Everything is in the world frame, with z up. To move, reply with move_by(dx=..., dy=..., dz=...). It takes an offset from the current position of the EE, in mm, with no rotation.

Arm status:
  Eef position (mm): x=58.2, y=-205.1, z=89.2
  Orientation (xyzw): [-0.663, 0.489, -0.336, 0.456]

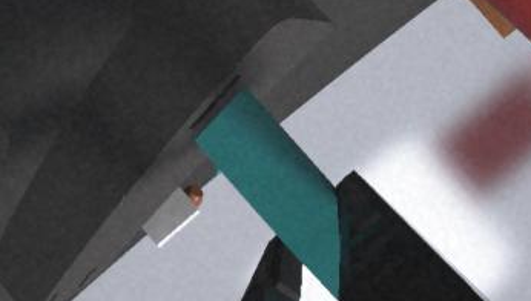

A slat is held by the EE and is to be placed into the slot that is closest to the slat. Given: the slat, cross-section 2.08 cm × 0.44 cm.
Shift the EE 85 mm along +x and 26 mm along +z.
move_by(dx=85.0, dy=0.0, dz=26.0)
